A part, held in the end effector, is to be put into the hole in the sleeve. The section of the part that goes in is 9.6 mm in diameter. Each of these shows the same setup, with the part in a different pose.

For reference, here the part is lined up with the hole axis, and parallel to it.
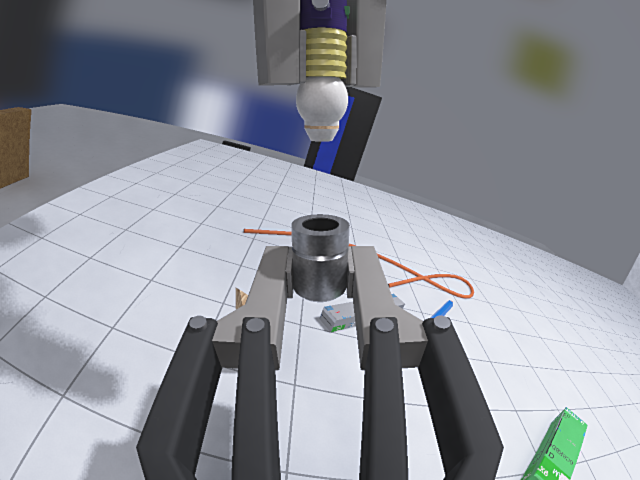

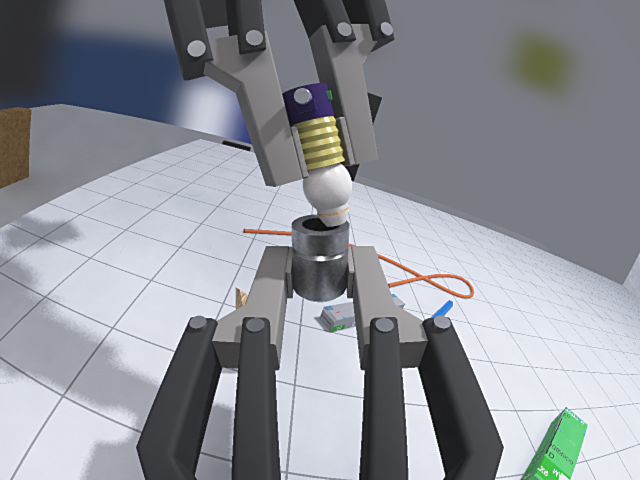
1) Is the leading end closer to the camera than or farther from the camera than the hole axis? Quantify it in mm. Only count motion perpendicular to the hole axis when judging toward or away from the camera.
Closer, 1.4 mm
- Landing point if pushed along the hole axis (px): (335, 226)
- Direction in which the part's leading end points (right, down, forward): [0.23, 0.93, 0.29]

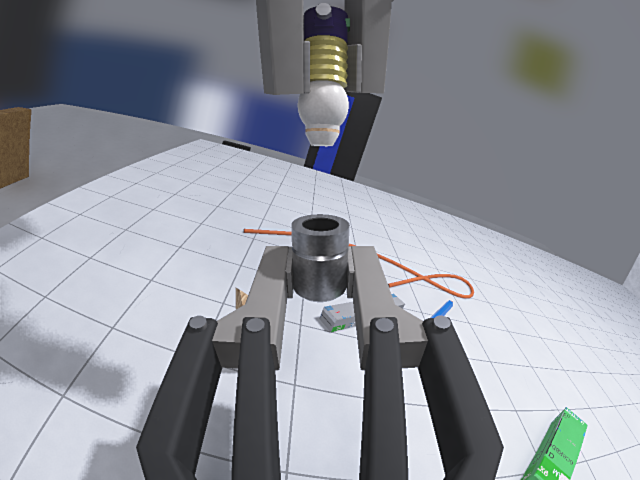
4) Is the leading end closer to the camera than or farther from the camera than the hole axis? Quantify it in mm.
Closer, 0.3 mm
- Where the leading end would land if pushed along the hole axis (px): (320, 224)
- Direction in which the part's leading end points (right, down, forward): [-0.03, 0.98, 0.22]

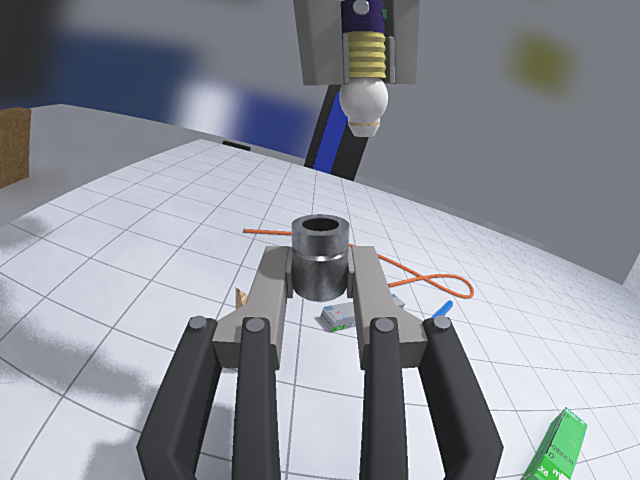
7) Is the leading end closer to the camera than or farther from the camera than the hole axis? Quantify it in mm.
Farther, 7.9 mm
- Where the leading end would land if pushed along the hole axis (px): (360, 216)
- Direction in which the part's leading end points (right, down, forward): [0.04, 0.88, 0.48]

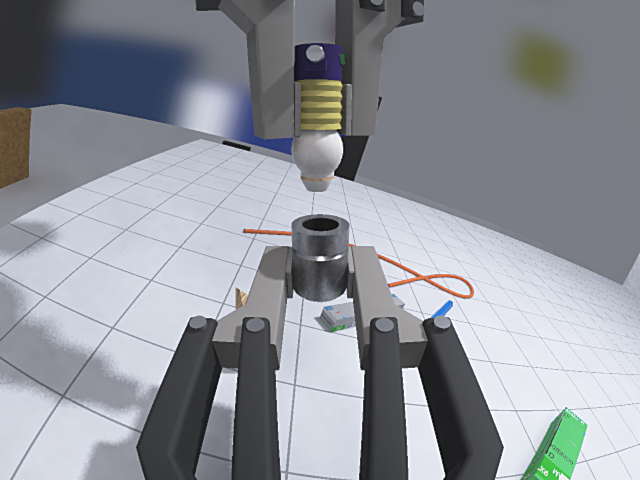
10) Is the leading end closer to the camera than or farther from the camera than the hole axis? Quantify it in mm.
Closer, 1.3 mm
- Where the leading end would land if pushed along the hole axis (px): (316, 225)
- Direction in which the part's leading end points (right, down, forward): [-0.01, 0.91, 0.41]

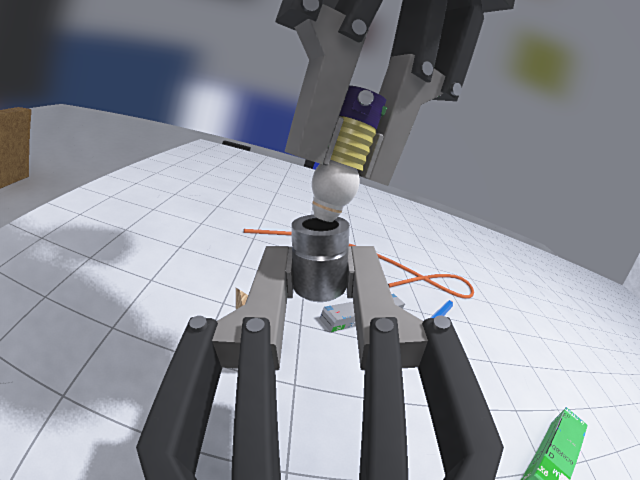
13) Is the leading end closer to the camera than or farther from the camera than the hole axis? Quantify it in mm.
Farther, 1.9 mm
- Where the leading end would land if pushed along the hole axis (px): (323, 221)
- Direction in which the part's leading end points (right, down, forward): [-0.31, 0.92, 0.25]

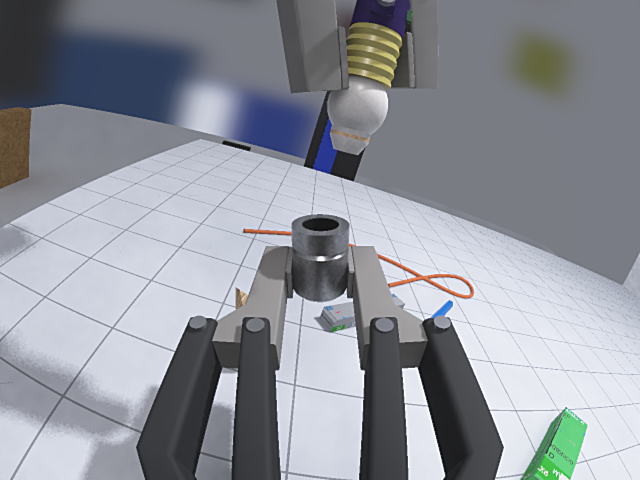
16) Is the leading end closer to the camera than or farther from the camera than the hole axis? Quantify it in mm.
Closer, 14.1 mm
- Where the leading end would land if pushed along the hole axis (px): (342, 243)
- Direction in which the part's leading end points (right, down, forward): [-0.23, 0.92, 0.32]

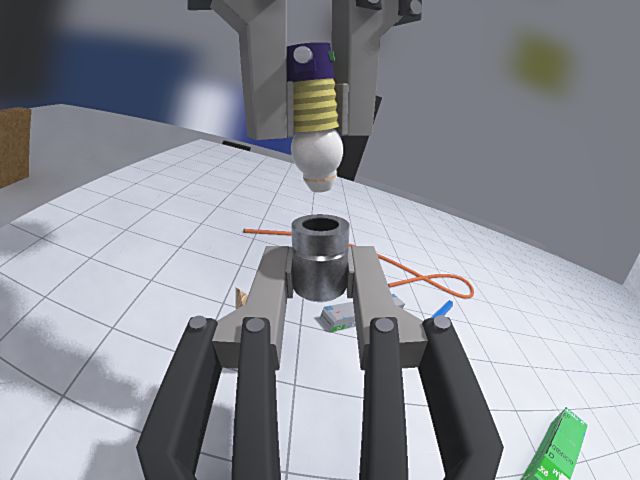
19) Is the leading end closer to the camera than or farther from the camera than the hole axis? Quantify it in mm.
Closer, 1.5 mm
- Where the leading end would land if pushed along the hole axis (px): (320, 225)
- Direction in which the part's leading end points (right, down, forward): [0.10, 0.89, 0.45]
